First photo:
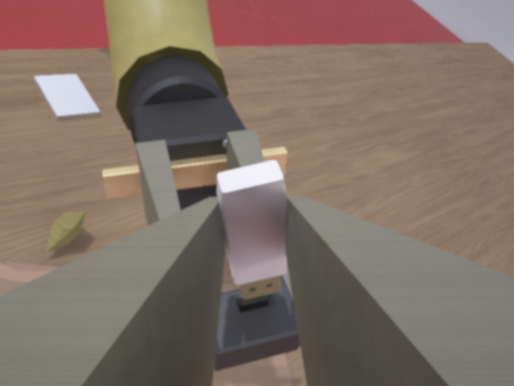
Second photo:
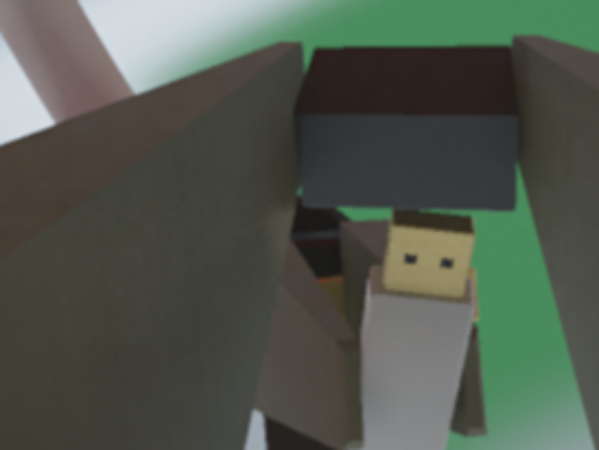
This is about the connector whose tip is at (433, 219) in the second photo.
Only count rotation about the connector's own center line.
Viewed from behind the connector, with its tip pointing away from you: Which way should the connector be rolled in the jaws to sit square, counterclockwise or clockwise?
Clockwise
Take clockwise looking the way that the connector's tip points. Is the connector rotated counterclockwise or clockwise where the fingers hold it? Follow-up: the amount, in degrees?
Counterclockwise, 13 deg
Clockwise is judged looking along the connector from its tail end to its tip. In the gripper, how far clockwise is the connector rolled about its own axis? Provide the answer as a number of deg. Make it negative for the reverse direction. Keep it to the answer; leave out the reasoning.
-13
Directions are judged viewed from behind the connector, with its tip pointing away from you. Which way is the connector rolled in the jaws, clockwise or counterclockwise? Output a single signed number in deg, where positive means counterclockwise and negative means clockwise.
+13
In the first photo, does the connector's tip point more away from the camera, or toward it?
Away
